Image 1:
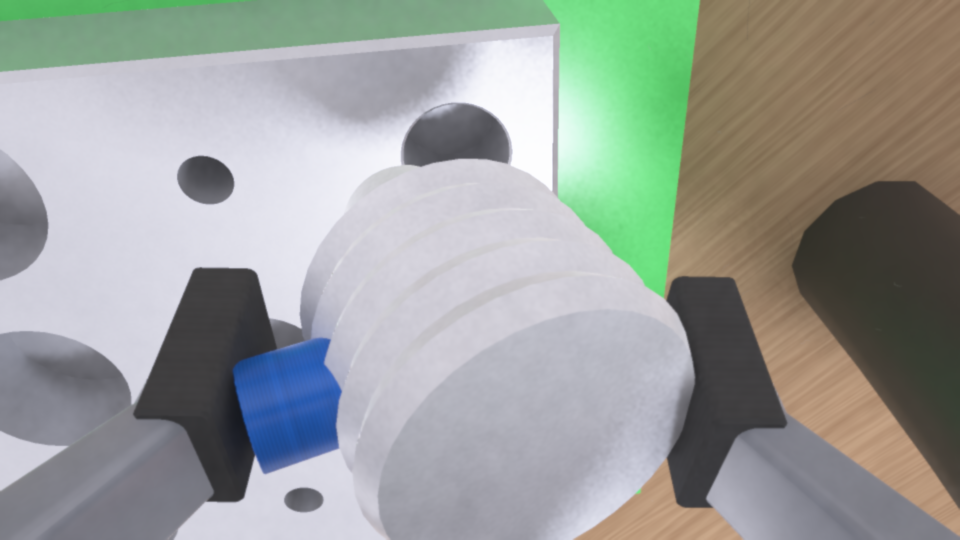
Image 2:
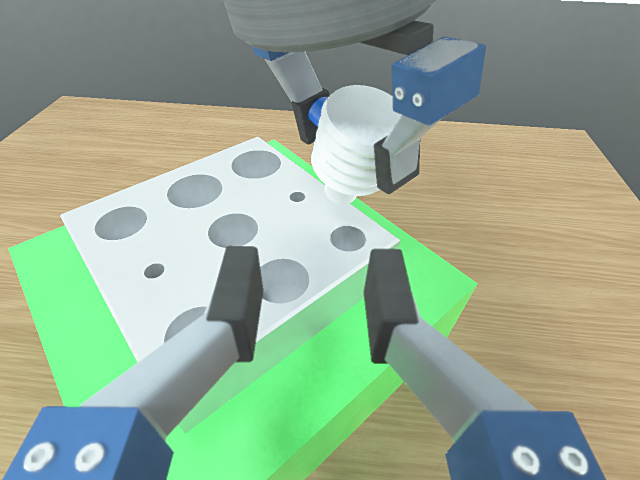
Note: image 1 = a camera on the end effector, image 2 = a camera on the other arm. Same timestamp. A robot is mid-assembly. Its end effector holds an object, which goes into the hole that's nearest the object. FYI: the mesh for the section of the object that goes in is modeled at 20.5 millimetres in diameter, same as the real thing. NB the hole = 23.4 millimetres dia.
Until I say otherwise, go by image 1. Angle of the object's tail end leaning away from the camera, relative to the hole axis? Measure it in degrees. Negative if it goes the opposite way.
1

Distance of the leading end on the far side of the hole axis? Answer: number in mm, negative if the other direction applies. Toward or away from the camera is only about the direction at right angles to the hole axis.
-3.4

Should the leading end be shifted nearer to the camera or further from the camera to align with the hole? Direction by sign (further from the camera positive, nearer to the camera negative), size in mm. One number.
3.4

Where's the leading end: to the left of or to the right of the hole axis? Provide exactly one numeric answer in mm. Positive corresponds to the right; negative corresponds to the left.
-13.1

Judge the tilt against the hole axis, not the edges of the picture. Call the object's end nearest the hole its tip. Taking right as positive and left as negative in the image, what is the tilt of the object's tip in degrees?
-16°

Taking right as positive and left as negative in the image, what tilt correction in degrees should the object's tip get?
16°
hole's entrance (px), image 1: [457, 156]
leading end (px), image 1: [397, 214]
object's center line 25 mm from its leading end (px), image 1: [445, 290]
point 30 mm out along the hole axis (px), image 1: [471, 227]
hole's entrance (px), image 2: [348, 237]
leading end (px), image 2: [340, 191]
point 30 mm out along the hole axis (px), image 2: [351, 202]
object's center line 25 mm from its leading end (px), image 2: [350, 164]
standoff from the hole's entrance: 28.3 mm
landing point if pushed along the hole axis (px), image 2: [338, 224]
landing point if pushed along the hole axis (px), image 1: [395, 148]

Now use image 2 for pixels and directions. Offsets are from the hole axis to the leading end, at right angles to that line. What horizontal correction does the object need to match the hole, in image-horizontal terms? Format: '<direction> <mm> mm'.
right 7.3 mm

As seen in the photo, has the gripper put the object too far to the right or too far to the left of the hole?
It has put it too far to the left.

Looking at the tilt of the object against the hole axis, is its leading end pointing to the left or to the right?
left

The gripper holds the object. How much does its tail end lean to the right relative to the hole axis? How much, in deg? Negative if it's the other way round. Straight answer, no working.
11
